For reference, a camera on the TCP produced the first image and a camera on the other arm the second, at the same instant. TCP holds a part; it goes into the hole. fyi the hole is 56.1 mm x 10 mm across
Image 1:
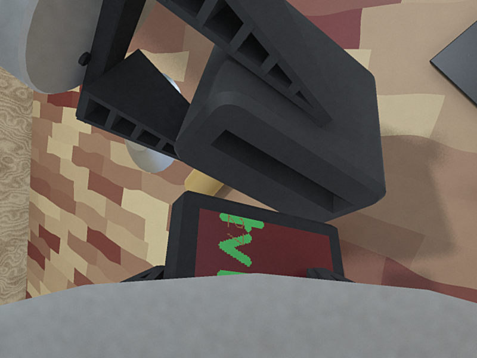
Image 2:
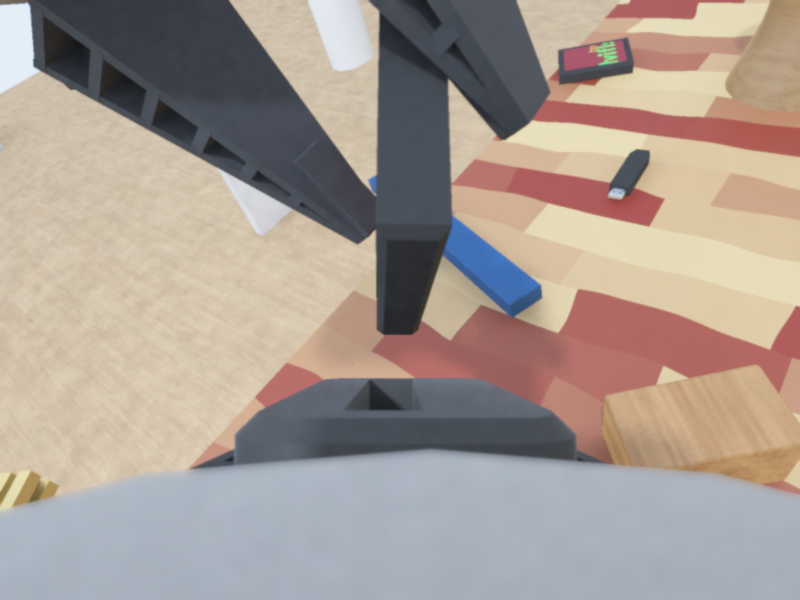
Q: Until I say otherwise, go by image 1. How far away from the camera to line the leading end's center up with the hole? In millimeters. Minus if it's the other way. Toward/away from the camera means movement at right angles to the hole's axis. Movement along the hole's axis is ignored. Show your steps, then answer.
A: Image 1: leading end at (262, 212), hole at (286, 177)
Image 2: leading end at (403, 301), hole at (387, 390)
Let g be the gap along the axis, d the offset away from image 1's camera, and s the offset to the right in image 1
s ≈ -6.3 mm
In image 1 it looks 12.0 mm out along the axis: 0.82 g + 0.58 d + 0.02 s = 12.0
In image 2 it looks 2.6 mm across the axis (right is positive): 0.84 d - 0.55 s = 2.6
Solving: g = 15.5 mm, d = -1.0 mm
Final answer: 1.0
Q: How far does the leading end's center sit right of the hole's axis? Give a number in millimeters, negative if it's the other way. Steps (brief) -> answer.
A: Leading end at (262, 212), hole at (286, 177)
Gap along the axis ≈ 15.6 mm
Pushed straight in, it lands at (268, 172)
Its miss has a component of 18.4 px left
Scale that way ≈ 2.93 px/mm
Offset = 18.4 / 2.93 = 6.3 mm
Final answer: -6.3
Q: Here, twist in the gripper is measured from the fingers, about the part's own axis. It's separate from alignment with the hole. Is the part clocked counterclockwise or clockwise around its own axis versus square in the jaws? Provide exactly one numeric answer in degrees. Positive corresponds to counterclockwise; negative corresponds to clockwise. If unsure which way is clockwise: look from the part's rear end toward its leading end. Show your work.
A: Across its leading end, its midline runs from (183, 194) to (323, 227)
Square in the fingers, that would run from (179, 211) to (345, 213)
So it's rolled about 30° clockwise
Final answer: -30
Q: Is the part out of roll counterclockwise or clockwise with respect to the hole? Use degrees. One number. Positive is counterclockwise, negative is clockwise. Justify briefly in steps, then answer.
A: Across its leading end, its midline runs from (183, 194) to (323, 227)
Matched to the hole, that would run from (185, 193) to (321, 227)
So it's rolled about 2° counterclockwise
Final answer: 2
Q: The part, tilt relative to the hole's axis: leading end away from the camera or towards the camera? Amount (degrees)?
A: 7 degrees towards
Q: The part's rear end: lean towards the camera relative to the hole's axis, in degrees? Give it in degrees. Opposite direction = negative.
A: -7
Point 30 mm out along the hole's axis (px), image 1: (276, 261)
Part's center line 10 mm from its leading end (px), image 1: (263, 244)
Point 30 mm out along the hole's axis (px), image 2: (388, 226)
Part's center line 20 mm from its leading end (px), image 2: (403, 196)
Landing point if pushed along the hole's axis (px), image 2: (403, 393)
